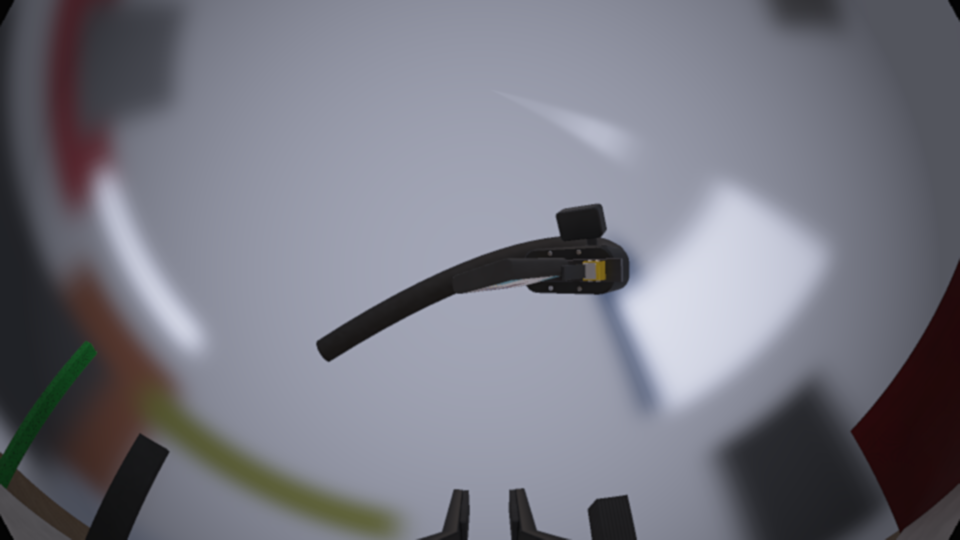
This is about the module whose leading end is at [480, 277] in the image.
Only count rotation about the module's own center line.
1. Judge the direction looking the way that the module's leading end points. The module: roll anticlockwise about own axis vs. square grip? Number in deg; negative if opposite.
-13.0
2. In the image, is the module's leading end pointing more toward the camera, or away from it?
Toward
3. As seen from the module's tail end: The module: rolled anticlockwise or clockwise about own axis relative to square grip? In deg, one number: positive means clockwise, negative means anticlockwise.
13.0
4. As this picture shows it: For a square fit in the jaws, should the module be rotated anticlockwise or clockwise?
Clockwise
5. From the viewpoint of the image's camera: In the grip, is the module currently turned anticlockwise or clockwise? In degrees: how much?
Anticlockwise, 13.0°
